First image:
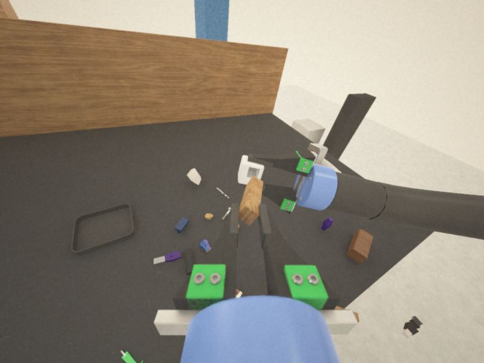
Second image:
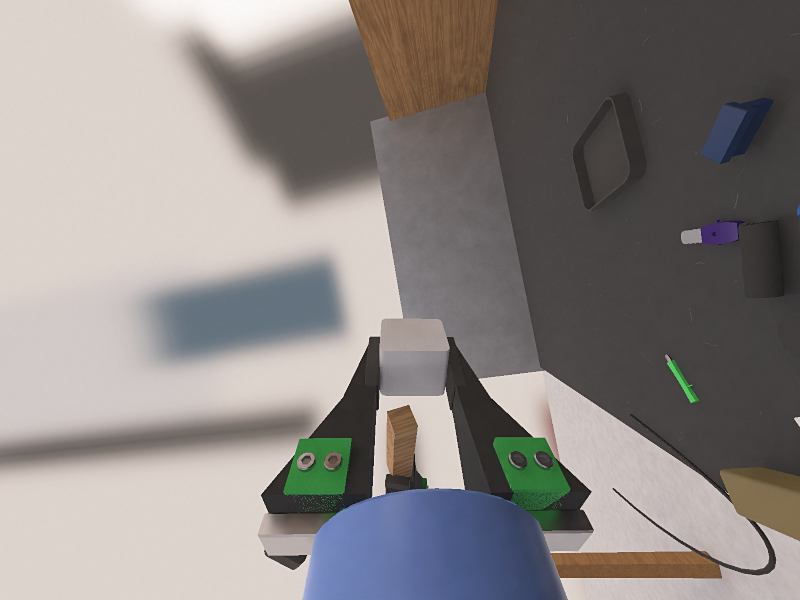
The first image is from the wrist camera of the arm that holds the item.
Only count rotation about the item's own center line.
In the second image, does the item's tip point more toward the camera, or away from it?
toward
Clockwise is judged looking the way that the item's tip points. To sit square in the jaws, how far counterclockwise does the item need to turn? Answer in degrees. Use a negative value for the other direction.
+30
